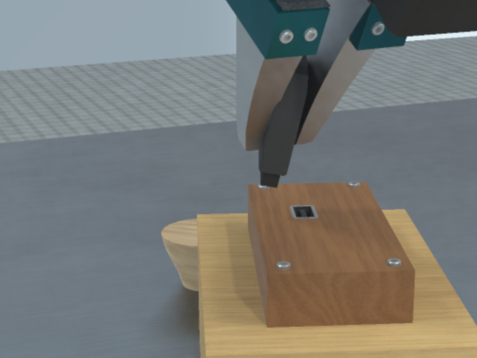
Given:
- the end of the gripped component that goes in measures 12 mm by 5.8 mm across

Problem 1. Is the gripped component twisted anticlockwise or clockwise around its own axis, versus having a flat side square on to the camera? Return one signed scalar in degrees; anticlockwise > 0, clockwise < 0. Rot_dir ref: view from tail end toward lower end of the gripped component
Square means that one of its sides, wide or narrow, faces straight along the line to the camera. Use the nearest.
9
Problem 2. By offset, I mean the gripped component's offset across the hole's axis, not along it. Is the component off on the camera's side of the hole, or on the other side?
the camera's side
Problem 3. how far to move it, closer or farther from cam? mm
farther, 3.0 mm
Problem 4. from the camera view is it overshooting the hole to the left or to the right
to the left
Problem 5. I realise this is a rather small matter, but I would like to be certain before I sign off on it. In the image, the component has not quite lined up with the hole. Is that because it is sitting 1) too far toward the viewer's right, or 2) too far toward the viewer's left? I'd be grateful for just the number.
2
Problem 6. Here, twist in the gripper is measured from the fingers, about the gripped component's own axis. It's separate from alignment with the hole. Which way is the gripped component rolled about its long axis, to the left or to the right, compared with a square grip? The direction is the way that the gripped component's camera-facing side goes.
left
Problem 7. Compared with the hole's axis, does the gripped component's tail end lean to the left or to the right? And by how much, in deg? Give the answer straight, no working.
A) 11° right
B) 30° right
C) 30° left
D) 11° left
A
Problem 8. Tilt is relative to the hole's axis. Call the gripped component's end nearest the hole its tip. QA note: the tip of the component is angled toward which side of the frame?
Left
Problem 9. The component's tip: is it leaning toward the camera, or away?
away
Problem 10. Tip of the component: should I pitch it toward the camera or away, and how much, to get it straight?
Toward, 19°
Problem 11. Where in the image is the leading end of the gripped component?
(268, 176)
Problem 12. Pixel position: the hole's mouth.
(303, 211)
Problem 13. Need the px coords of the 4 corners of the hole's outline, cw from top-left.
(292, 206), (310, 206), (314, 217), (296, 217)
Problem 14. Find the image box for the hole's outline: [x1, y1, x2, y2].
[292, 206, 314, 217]
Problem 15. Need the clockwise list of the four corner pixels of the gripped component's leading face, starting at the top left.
(259, 165), (276, 168), (277, 188), (260, 185)
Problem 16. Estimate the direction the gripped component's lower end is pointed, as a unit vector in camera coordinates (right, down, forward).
[-0.19, 0.77, 0.61]
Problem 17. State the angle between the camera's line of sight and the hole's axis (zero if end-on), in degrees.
72°
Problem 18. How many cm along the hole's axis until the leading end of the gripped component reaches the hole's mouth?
1.34 cm
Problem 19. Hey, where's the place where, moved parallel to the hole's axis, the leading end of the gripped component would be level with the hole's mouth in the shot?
(268, 214)
